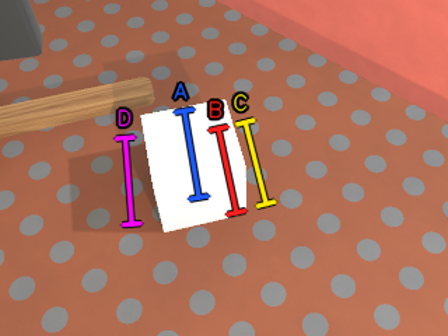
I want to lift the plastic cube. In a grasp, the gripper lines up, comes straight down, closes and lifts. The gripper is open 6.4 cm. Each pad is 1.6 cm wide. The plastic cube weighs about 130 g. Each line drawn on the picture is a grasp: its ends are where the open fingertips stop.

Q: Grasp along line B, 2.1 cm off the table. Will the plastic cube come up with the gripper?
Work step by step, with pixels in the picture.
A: Open fingertips: (218, 128) and (236, 212)
Way in: clear.
The fingers overlap it by 3.1 cm from their tips.
Width at the pads: 5.2 cm
Once gripped, the pads press on it head-on.
Weight: about 130 g
Center of mass: (194, 165), 2.2 cm horizontally from the middle of where it's gripped
The pads can hold that.
Answer: Yes.
